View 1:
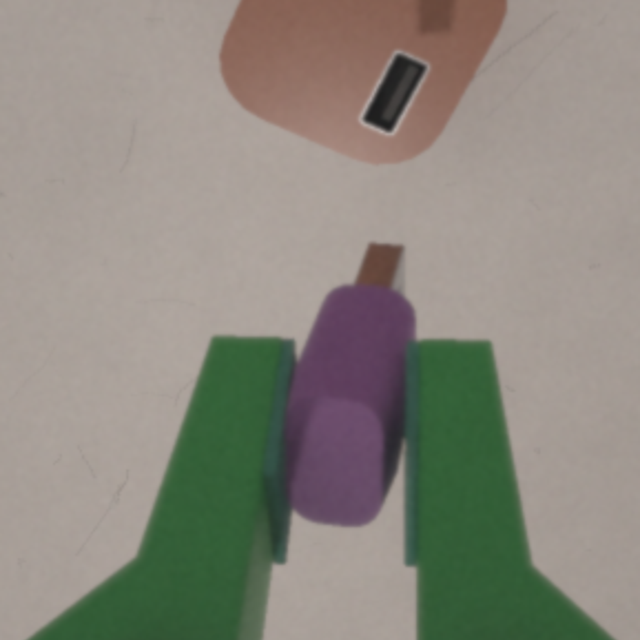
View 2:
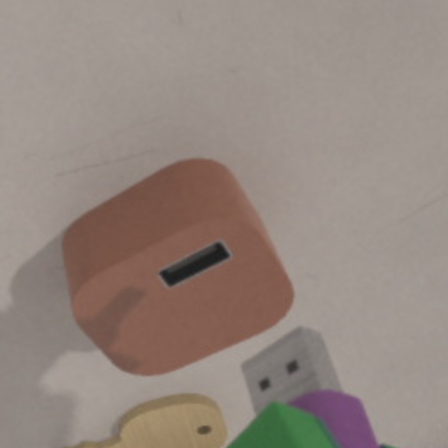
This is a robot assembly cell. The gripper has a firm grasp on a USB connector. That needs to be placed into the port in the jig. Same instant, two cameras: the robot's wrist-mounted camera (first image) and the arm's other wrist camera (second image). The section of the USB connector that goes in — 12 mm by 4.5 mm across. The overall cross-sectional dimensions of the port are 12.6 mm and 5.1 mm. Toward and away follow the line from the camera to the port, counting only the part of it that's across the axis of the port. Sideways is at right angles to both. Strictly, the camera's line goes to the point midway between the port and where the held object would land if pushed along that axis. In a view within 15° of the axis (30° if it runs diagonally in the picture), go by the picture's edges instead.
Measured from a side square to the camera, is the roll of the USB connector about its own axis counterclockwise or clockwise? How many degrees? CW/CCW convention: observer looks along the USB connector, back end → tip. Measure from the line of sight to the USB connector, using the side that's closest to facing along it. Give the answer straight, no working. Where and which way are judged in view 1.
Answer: Counterclockwise, 15°
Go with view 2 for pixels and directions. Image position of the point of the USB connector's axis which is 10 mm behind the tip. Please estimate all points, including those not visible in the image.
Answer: (297, 403)
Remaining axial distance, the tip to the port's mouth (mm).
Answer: 31.5 mm
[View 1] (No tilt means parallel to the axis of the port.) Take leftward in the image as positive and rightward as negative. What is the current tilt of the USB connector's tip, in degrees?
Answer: -7°
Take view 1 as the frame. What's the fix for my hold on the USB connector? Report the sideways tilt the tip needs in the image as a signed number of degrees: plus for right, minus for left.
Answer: -7°
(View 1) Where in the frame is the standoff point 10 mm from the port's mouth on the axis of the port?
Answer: (390, 127)
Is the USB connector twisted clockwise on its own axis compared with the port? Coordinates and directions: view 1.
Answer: No
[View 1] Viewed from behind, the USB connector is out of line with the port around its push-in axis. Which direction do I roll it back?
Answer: Clockwise
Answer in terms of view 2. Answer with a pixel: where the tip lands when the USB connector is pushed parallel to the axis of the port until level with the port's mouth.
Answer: (227, 226)
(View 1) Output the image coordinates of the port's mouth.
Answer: (394, 93)
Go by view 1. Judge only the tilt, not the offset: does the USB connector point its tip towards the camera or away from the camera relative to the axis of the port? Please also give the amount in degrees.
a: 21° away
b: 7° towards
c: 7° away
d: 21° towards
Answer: c
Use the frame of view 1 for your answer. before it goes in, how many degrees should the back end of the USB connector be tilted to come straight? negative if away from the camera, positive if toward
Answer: -7°
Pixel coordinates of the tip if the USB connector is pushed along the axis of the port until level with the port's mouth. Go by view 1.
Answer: (397, 152)
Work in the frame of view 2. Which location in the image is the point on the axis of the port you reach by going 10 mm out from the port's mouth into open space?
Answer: (205, 299)
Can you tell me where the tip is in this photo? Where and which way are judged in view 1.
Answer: (386, 288)
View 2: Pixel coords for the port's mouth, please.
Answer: (193, 264)
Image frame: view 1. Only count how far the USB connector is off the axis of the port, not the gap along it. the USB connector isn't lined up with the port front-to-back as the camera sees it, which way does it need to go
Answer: forward, toward the camera
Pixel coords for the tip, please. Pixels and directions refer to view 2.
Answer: (279, 348)
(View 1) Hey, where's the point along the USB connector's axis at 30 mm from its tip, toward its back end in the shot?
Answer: (334, 461)
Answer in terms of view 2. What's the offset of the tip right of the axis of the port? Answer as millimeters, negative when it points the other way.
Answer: 7.8
